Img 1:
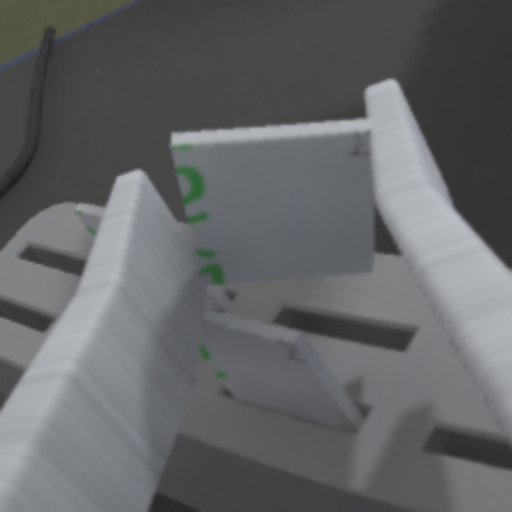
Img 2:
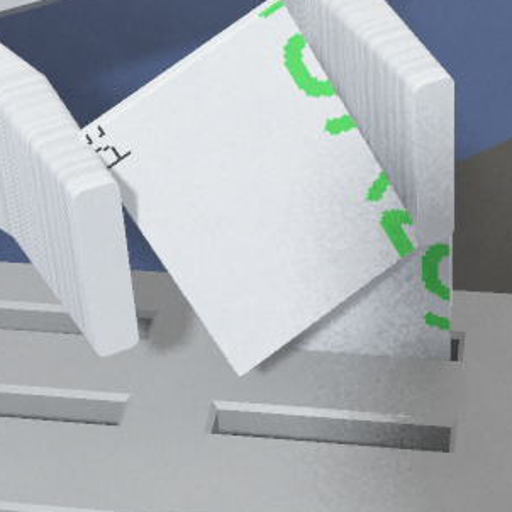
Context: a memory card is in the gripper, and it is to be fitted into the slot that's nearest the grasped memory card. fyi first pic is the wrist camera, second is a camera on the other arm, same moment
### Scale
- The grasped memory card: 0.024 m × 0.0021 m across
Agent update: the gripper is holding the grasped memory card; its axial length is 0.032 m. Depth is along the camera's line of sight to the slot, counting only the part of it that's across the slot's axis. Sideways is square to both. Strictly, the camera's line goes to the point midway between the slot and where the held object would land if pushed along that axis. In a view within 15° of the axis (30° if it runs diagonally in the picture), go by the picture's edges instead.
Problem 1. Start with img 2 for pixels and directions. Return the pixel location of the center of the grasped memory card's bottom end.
[330, 305]

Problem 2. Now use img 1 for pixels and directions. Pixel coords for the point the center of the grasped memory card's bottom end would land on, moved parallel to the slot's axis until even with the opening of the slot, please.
[330, 337]

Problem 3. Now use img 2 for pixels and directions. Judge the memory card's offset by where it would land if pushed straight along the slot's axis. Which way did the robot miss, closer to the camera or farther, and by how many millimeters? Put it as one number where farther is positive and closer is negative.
+2.1 mm

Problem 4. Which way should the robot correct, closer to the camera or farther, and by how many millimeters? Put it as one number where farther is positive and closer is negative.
-2.1 mm

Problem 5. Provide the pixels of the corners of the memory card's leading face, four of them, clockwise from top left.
[234, 370], [416, 235], [425, 242], [240, 378]

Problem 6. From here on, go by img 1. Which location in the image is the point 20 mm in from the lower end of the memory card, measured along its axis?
[278, 192]

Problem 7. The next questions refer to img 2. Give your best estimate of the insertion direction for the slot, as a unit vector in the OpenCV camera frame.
[0.06, 0.86, 0.50]

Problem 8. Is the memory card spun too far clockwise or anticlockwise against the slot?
anticlockwise

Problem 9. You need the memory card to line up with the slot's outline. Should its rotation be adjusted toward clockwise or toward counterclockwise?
It should be adjusted toward clockwise.

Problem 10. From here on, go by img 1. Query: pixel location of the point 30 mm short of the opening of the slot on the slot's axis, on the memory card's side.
[249, 189]

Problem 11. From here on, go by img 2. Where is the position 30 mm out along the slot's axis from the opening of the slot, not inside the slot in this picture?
[320, 201]

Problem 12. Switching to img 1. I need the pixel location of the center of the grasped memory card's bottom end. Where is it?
[288, 274]

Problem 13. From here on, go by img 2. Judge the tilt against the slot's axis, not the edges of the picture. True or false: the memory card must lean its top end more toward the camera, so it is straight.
True

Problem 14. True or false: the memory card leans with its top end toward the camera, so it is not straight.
False

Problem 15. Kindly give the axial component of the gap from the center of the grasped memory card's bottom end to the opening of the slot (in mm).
14.9

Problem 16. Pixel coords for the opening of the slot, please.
[330, 426]

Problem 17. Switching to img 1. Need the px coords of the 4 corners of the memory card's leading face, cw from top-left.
[203, 273], [371, 260], [373, 273], [203, 286]

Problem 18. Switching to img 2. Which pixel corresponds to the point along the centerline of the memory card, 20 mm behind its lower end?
[237, 159]

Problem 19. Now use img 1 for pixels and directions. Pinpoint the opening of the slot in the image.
[338, 326]

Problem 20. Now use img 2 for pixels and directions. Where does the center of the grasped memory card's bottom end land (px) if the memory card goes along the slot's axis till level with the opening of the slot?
[334, 412]

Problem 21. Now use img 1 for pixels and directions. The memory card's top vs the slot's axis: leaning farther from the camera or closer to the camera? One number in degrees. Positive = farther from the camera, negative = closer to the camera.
-22

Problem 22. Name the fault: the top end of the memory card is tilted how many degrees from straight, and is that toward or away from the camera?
22 degrees toward the camera
